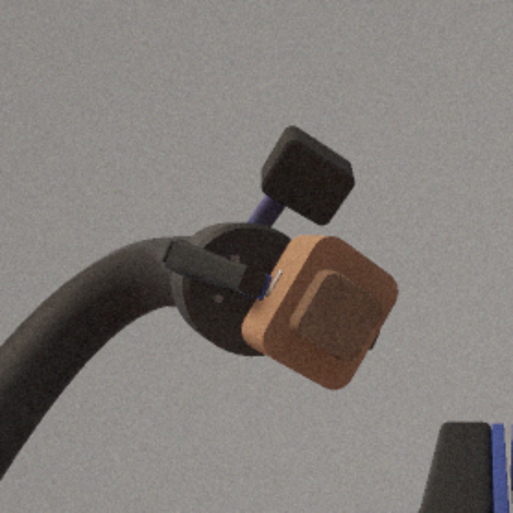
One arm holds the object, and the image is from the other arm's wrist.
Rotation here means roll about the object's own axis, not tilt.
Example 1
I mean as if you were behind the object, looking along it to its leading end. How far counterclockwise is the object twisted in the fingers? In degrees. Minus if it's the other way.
7
